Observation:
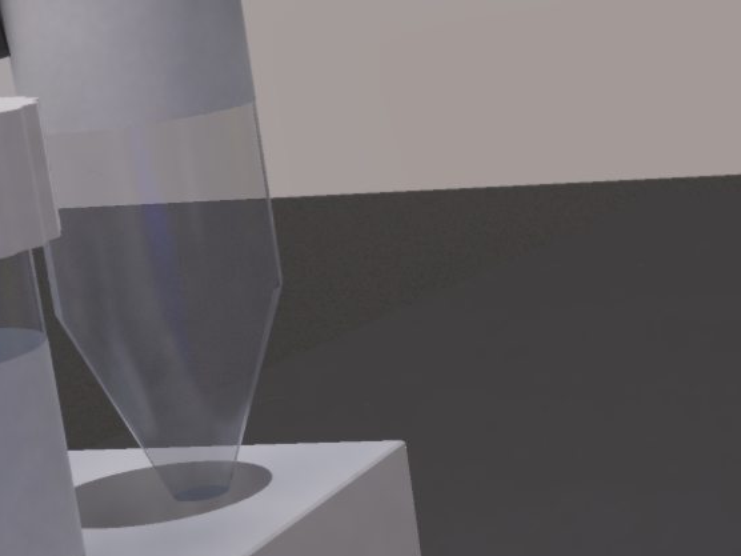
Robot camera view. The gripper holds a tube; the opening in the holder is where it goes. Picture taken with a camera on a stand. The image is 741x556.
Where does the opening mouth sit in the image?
(156, 493)

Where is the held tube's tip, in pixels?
(201, 493)

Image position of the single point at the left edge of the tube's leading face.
(173, 497)

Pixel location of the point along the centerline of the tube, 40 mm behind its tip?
(137, 101)

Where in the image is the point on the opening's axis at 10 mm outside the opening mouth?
(141, 399)

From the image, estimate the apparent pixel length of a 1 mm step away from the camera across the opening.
2.4

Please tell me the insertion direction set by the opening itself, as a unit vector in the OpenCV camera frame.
[0.12, 0.96, 0.26]

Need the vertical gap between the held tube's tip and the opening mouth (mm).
0 mm

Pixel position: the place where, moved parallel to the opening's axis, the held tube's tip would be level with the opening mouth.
(201, 494)

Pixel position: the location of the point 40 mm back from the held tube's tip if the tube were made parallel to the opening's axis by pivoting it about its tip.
(137, 101)

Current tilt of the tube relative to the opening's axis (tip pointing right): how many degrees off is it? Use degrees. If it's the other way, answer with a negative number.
0

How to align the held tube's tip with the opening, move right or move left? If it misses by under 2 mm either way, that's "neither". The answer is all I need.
left

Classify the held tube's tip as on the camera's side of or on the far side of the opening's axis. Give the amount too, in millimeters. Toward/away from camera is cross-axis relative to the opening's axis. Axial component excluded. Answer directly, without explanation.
camera's side, 4 mm

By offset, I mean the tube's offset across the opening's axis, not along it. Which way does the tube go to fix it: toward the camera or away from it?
Away from the camera, 4 mm.

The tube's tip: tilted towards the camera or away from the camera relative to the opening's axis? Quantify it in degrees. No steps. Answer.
0°
